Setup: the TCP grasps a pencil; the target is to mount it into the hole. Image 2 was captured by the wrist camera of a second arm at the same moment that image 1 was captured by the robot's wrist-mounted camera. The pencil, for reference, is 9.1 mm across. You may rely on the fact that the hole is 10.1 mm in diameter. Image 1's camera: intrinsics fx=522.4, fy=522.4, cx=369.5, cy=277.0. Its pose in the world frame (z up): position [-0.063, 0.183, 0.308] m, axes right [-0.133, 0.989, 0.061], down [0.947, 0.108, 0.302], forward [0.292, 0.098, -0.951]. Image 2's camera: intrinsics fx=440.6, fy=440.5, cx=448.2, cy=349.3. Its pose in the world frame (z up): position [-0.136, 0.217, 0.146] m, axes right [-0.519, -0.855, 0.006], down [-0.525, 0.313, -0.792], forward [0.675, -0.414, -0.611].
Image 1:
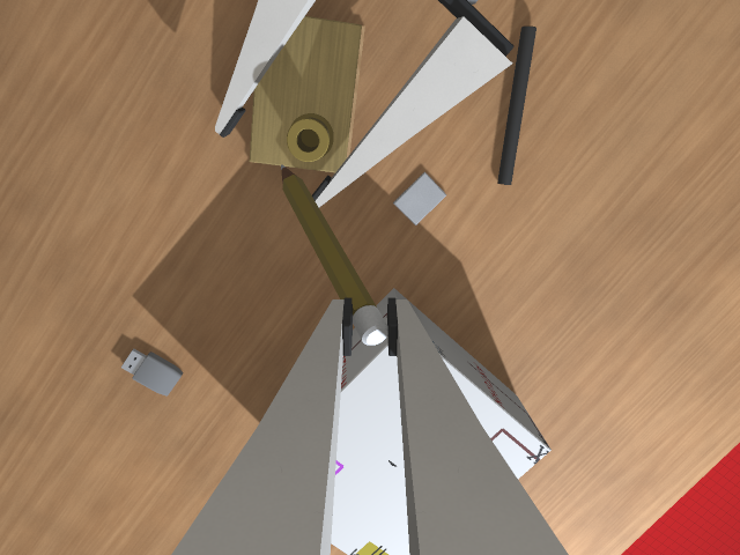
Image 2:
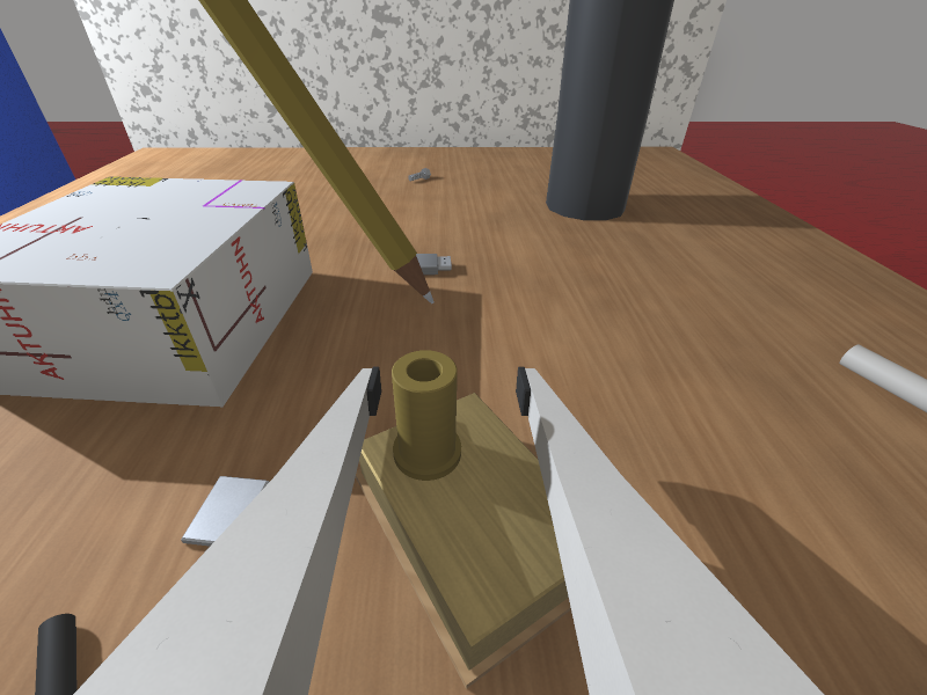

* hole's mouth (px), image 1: [307, 140]
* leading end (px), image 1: [281, 165]
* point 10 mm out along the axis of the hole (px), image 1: [306, 141]
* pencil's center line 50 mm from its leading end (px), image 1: [320, 235]
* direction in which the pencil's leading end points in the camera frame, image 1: [-0.39, -0.65, 0.65]
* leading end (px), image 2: [432, 302]
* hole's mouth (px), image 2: [424, 369]
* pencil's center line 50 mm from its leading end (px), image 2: [323, 145]
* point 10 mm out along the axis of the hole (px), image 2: [423, 341]
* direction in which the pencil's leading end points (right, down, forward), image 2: [0.53, 0.74, 0.43]
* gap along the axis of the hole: 13.8 mm
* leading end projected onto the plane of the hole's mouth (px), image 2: [433, 340]
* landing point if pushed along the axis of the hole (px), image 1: [284, 162]

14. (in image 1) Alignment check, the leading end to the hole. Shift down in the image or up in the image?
up

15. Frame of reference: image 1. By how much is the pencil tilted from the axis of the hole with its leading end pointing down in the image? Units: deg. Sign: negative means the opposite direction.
-25

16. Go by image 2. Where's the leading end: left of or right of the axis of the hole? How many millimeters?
right, 3.0 mm

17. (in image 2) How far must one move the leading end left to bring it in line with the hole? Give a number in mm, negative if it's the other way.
3.0
